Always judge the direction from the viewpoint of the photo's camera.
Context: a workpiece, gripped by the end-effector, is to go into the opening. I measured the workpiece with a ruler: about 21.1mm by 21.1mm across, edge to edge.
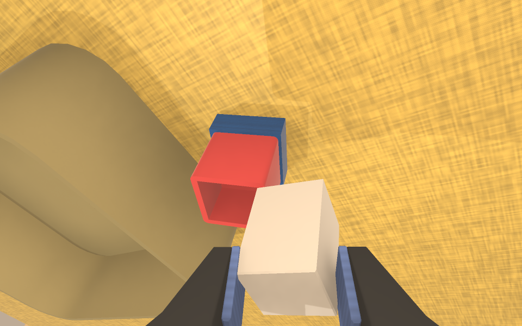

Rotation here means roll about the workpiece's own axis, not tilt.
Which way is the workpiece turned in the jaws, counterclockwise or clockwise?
Counterclockwise

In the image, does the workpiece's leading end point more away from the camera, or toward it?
Away
